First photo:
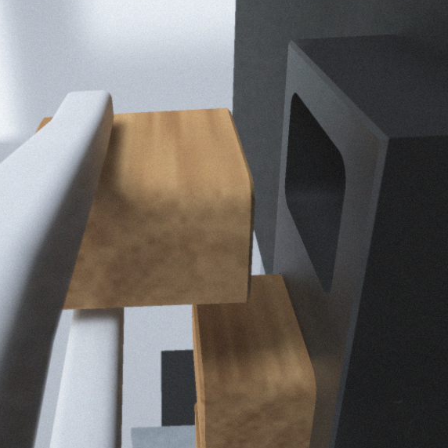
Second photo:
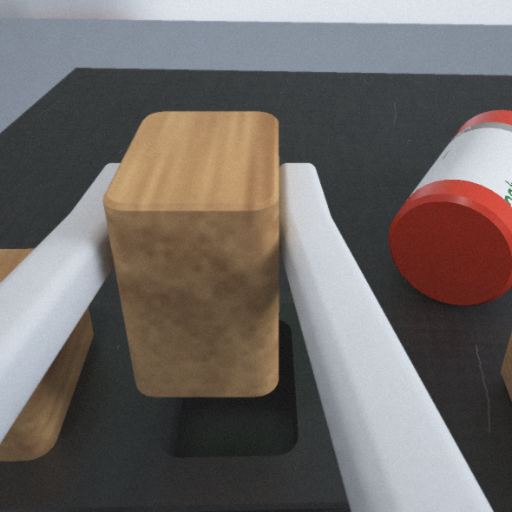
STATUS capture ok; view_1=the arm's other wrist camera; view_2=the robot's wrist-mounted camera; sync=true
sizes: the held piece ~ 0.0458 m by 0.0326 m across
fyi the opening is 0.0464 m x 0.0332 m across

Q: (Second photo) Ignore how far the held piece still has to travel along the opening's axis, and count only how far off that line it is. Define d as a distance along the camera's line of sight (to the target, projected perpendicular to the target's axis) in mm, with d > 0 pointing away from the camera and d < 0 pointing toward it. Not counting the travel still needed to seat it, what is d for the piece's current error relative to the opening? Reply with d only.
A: 3
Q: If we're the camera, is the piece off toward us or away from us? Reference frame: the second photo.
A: away from us
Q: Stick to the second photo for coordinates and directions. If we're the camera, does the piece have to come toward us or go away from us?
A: toward us
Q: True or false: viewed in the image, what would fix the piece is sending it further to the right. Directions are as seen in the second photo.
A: True
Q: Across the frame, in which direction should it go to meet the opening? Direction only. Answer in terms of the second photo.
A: right
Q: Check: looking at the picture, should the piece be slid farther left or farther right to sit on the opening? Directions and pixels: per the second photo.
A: Farther right
